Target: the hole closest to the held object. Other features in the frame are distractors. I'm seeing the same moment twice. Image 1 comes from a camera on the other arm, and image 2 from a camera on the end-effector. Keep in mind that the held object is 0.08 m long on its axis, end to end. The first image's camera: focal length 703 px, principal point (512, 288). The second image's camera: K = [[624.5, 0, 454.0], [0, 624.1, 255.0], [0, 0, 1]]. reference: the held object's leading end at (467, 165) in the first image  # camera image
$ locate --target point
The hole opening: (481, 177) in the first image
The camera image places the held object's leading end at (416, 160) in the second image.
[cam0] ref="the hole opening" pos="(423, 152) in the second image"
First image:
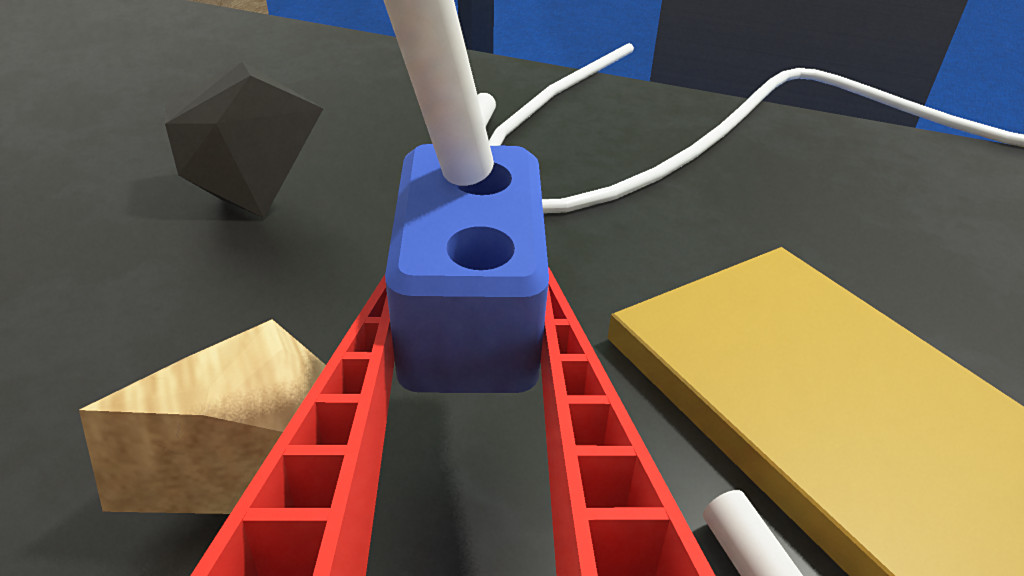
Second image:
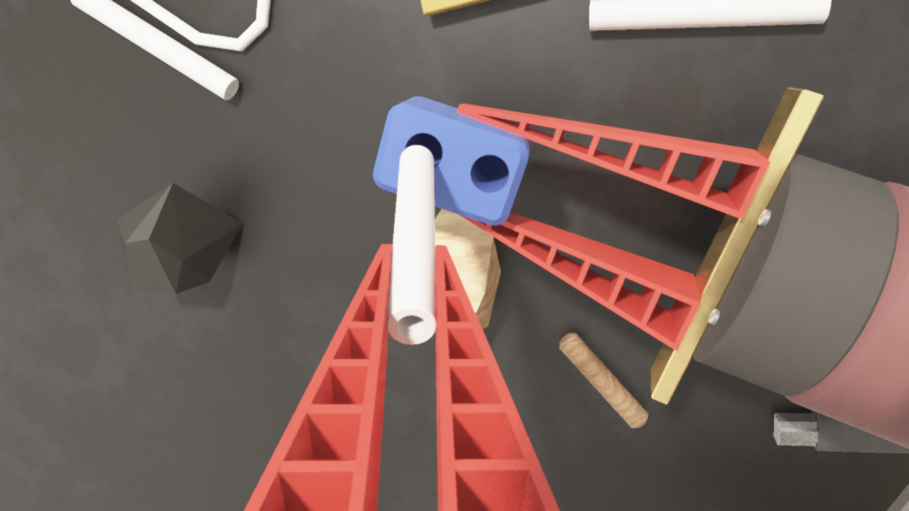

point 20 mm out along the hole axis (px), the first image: (482, 85)
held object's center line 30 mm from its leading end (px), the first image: (431, 41)
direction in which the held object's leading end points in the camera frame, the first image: [0.15, 0.54, 0.83]
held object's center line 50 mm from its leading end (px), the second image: (414, 247)
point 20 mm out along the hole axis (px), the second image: (410, 164)
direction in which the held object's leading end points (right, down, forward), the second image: [-0.04, -0.56, 0.83]
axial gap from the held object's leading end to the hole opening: 2.1 mm
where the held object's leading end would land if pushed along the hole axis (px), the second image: (418, 159)
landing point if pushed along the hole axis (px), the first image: (467, 174)

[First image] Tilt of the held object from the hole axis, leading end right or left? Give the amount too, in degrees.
right, 11.2 deg

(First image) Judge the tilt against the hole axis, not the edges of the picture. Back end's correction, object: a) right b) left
a

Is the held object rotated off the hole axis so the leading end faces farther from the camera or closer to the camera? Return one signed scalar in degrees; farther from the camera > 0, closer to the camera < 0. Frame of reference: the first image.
13.6

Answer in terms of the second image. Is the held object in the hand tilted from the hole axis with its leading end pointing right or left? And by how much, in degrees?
left, 9.7 deg

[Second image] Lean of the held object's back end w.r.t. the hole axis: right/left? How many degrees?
right, 9.7 deg

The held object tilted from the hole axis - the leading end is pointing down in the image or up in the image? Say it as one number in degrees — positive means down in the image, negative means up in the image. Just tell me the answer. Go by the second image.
-14.5

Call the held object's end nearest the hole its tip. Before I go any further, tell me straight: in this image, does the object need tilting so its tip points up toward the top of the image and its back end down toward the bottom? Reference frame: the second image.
No
